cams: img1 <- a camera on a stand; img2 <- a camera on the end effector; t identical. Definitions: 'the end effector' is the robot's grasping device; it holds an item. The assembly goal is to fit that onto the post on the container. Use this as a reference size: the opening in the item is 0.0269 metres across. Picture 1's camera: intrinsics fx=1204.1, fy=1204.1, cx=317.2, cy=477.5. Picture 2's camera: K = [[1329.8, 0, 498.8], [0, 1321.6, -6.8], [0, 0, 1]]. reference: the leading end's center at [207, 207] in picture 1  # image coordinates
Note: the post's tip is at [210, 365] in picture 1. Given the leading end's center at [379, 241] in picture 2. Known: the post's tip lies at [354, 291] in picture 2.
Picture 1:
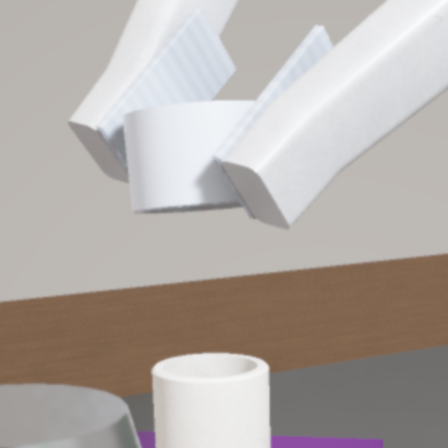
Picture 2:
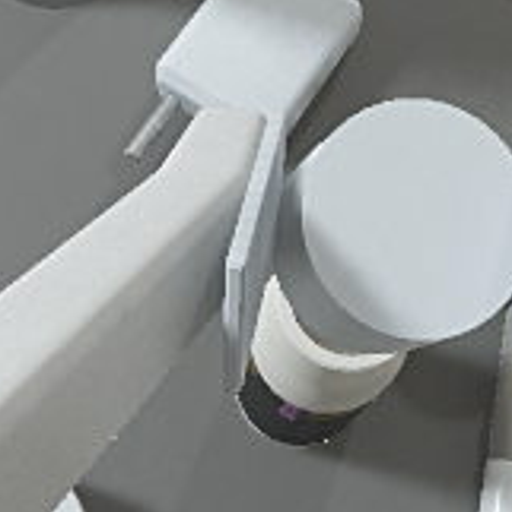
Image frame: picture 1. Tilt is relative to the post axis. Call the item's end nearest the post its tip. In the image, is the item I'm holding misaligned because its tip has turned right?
Yes
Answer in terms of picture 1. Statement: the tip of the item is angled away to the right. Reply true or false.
true
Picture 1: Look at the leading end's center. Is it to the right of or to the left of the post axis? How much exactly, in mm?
0.4 mm right
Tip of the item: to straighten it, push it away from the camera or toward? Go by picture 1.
Away
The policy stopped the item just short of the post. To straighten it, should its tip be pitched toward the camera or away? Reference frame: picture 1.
Its tip should be pitched away from the camera.
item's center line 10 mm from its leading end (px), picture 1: [202, 158]
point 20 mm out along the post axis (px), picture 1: [207, 273]
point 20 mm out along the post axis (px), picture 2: [370, 263]
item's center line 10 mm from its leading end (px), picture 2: [400, 228]
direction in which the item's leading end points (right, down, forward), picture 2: [-0.36, 0.33, 0.87]
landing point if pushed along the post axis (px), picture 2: [349, 291]
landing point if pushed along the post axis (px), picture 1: [212, 366]
